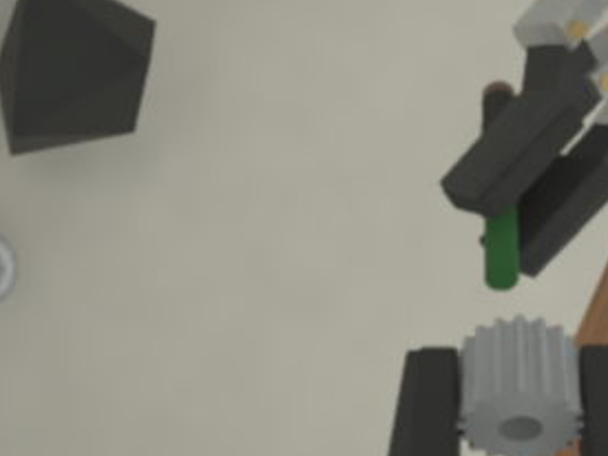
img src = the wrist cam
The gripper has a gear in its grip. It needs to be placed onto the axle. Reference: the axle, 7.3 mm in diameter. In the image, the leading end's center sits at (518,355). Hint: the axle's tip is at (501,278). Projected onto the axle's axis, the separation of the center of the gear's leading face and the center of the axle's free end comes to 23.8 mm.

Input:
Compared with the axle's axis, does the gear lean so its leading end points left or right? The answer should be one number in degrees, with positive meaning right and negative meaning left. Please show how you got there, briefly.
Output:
Leading end at (518,355)
10 mm back along its center line: (520,399)
If it were straight, that would be at (520,396)
The difference has a component of 0.4 px left
At about 5.78 px/mm, that's 0.4 / 5.78 = 0.1 mm
Its tail end leans asin(0.1 / 10) = 1° that way, so its leading end points right
Final answer: +1

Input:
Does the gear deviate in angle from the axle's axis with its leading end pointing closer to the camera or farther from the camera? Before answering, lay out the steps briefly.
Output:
If it were straight, the gear would be seen about 45° from end-on
It's seen about 51° from end-on
Its tail end leans 51 - 45 = 6° farther from the camera, so its leading end points closer to the camera
Final answer: Closer

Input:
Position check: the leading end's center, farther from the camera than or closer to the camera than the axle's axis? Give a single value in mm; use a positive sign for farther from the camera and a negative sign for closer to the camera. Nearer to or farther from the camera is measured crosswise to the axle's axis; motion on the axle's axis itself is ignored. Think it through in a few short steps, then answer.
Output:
Leading end at (518,355), axle at (501,278)
Gap along the axis ≈ 23.8 mm
Pushed straight on, it lands at (515,272)
Its miss has a component of 5.1 px closer to the camera
Scale that way ≈ 3.73 px/mm
Offset = 5.1 / 3.73 = 1.4 mm
Final answer: -1.4

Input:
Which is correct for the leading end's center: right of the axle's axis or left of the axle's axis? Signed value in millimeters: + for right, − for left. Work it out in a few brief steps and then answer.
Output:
Leading end at (518,355), axle at (501,278)
Gap along the axis ≈ 23.8 mm
Pushed straight on, it lands at (515,272)
Its miss has a component of 14.2 px right
Scale that way ≈ 4.83 px/mm
Offset = 14.2 / 4.83 = 2.9 mm
Final answer: +2.9

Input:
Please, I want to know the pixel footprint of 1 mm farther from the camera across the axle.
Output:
3.7

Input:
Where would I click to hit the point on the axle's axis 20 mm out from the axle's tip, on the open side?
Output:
(502,346)
